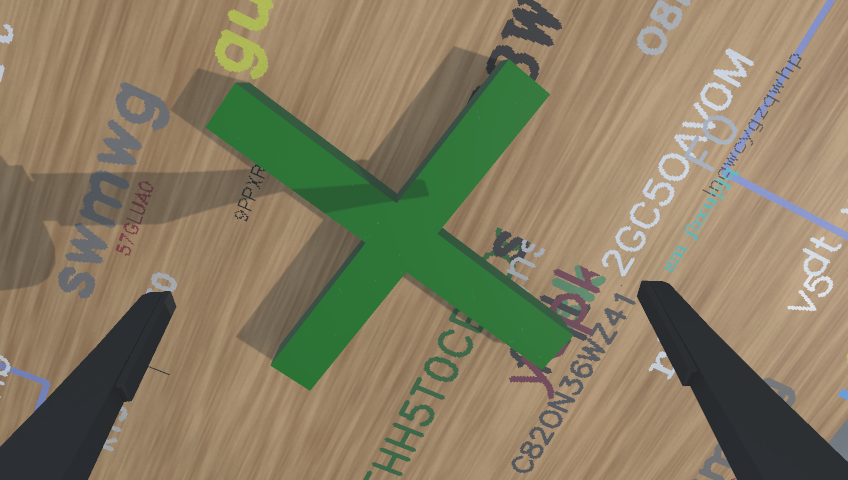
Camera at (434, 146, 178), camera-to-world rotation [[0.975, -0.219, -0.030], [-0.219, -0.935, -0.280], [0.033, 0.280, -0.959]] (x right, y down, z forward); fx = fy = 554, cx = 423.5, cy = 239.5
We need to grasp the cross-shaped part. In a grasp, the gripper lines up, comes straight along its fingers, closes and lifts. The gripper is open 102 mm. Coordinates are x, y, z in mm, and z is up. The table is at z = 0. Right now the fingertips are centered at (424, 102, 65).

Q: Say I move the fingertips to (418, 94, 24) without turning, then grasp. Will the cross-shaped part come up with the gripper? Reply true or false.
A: false

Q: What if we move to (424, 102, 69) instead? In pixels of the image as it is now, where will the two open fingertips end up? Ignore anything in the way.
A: (166, 305) and (646, 294)

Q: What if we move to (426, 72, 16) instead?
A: (273, 324) and (593, 316)
